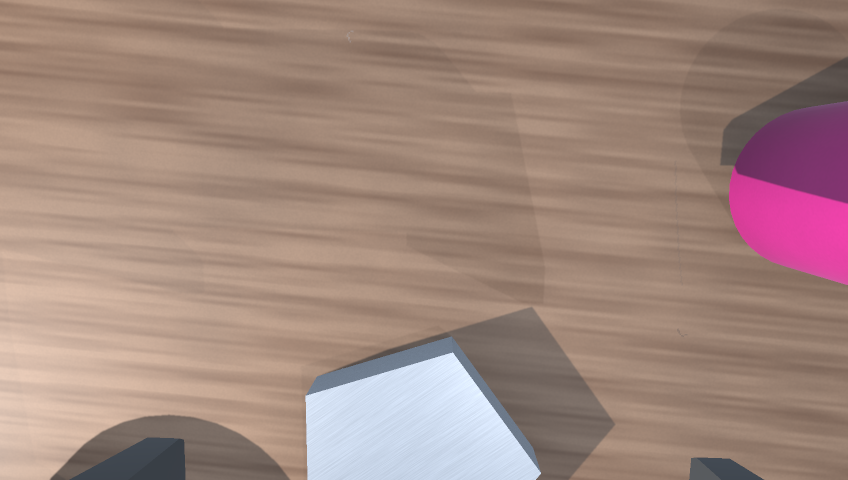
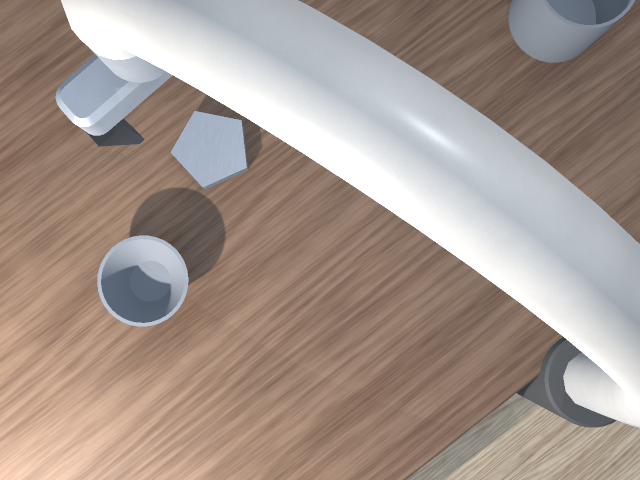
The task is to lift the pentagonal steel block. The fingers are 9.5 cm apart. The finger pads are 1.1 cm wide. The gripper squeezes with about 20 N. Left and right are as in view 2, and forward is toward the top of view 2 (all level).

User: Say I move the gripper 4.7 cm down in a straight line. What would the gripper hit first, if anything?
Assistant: Nothing
